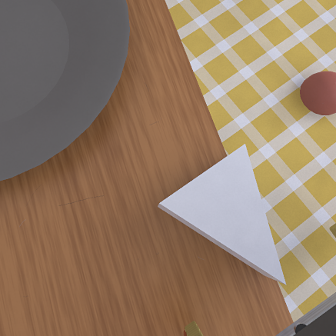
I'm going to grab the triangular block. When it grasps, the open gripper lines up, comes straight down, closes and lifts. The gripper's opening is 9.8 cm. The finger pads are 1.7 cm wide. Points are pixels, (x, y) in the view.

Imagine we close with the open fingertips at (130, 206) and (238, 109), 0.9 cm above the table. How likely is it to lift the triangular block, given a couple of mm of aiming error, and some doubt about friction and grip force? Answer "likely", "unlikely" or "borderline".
unlikely
